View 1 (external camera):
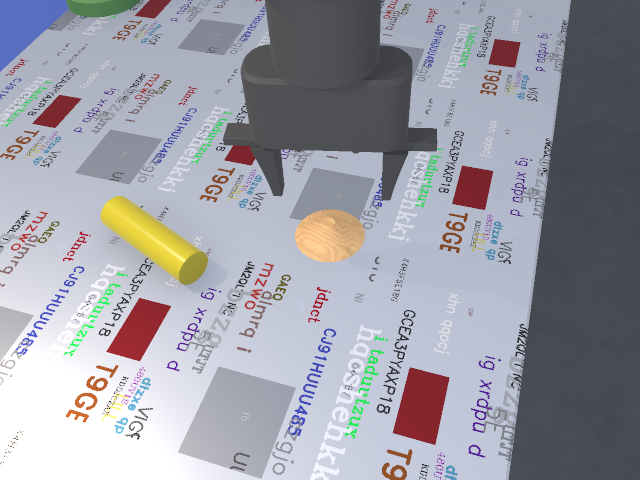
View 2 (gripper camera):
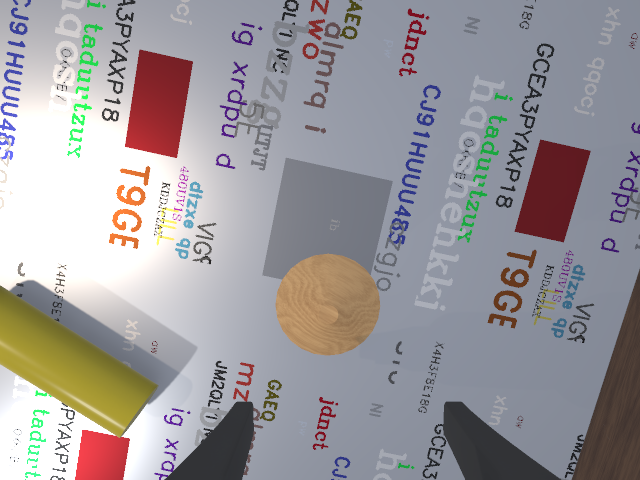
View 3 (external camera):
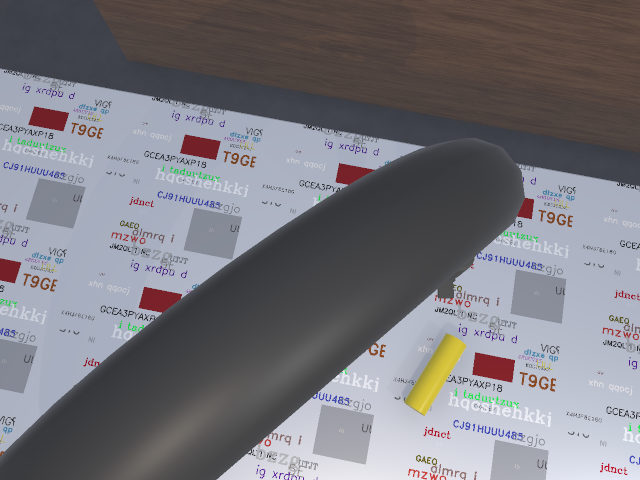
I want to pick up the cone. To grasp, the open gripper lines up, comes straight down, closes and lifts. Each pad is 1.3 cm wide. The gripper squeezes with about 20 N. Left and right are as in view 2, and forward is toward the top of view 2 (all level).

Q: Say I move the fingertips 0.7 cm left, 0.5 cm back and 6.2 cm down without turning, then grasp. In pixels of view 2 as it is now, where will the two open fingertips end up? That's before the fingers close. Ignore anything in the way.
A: [260, 356] and [388, 355]

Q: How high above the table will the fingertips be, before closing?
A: 0.4 cm

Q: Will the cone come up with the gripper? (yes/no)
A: no

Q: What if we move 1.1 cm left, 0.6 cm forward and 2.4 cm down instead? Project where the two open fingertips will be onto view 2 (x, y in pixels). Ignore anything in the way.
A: [237, 370] and [399, 369]
